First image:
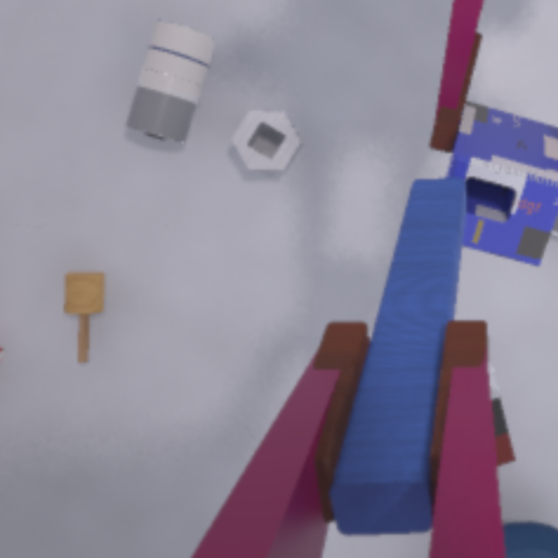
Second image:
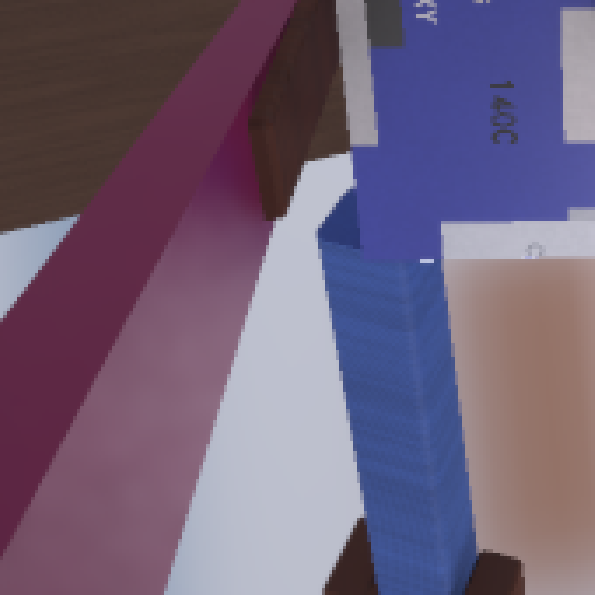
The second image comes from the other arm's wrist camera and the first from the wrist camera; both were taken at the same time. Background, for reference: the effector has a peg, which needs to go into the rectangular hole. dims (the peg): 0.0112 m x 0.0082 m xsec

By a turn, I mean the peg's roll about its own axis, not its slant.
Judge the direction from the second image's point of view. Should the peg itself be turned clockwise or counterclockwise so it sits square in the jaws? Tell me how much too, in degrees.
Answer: Counterclockwise, 2°

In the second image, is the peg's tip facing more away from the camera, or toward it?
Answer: Toward
